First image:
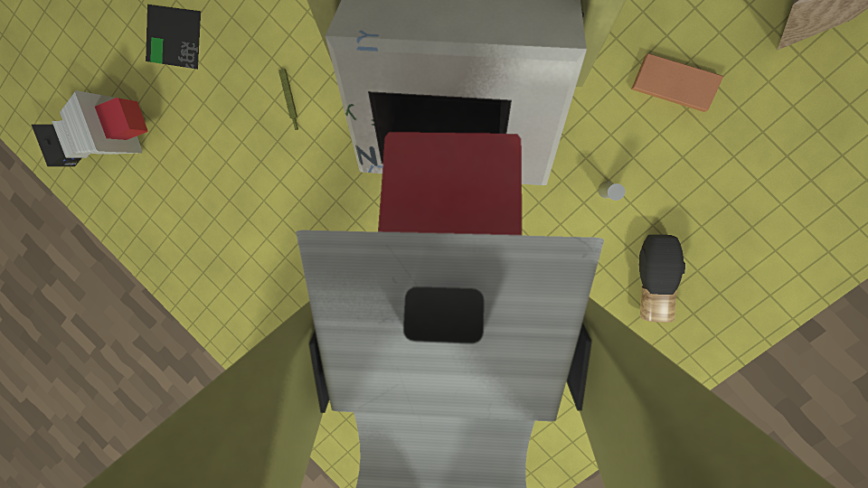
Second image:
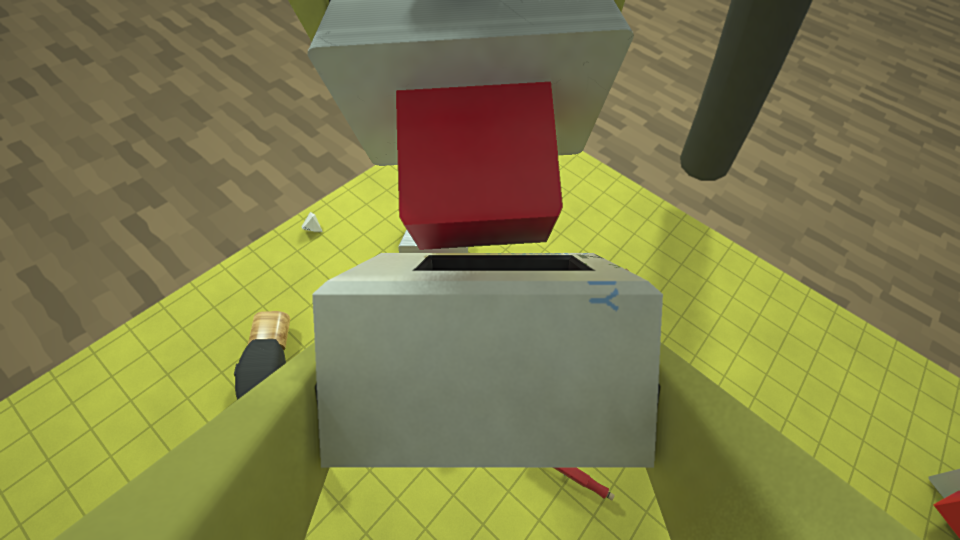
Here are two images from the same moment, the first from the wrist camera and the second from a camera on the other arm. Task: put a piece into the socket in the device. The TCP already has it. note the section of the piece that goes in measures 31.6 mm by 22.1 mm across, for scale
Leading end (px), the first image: (453,152)
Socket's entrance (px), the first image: (439,135)
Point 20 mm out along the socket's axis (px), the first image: (430,193)
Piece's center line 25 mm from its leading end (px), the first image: (450,247)
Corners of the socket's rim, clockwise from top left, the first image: (372,94), (507,103), (497,169), (384,161)
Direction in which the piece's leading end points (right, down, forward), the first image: [0.04, -0.97, 0.24]
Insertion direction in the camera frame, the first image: [0.11, -0.83, 0.55]
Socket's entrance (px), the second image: (502,262)
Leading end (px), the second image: (482,234)
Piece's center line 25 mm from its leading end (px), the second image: (476,127)
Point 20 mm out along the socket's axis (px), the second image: (502,167)
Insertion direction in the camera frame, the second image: [0.00, 0.99, 0.14]
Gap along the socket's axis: 5.9 mm
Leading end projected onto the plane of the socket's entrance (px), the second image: (482,261)
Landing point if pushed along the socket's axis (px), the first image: (455,136)
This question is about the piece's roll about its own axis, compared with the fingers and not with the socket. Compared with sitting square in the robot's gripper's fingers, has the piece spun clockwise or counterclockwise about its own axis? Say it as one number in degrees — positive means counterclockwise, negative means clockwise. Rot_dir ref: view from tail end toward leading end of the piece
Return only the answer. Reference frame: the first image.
1
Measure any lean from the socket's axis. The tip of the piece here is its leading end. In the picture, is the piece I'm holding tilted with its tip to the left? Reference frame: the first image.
Yes
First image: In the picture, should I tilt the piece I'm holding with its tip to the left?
No
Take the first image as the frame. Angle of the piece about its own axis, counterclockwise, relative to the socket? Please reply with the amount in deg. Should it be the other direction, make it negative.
0
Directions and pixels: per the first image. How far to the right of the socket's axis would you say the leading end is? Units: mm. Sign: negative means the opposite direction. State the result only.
4.2
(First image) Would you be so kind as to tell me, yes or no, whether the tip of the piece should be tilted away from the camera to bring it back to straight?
Yes
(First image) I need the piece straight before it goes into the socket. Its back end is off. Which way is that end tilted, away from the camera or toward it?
Away from the camera.
